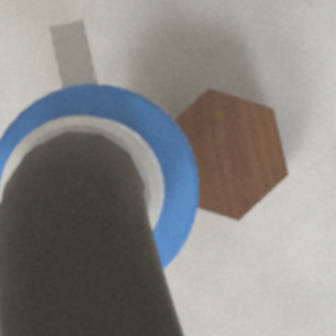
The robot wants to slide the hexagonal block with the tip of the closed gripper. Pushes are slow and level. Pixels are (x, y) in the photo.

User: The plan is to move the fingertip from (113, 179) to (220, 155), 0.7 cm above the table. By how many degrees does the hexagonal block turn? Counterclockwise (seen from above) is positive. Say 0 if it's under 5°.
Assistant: 0
